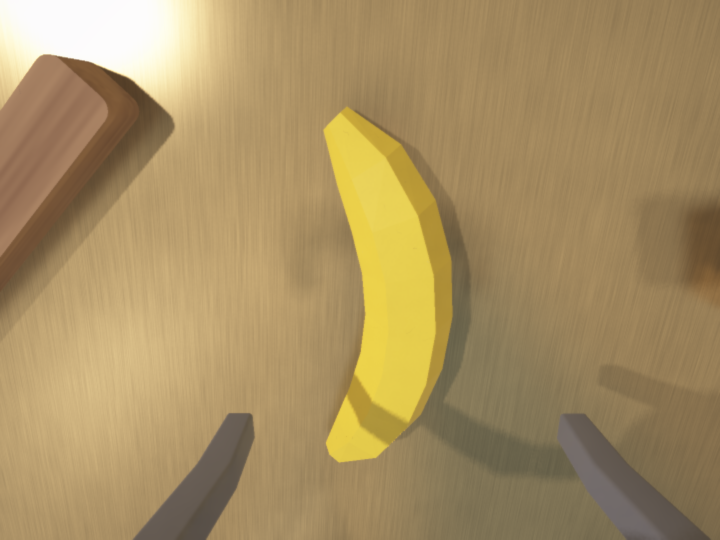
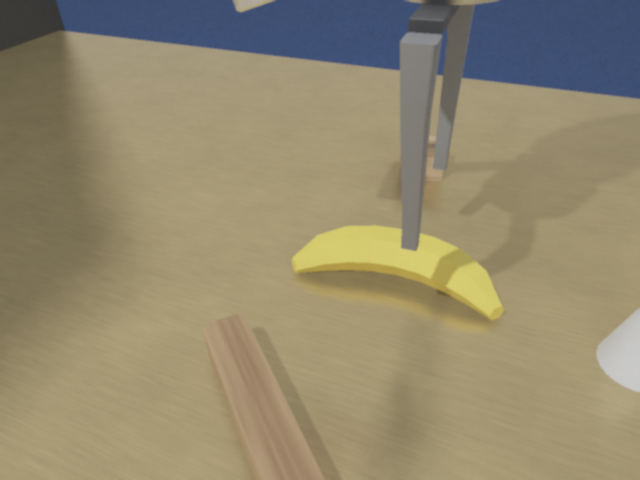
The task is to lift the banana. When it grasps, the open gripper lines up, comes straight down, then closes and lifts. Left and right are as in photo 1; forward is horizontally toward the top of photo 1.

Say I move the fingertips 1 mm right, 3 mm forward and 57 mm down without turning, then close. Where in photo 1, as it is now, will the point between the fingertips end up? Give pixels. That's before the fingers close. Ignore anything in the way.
(397, 333)

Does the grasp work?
Yes
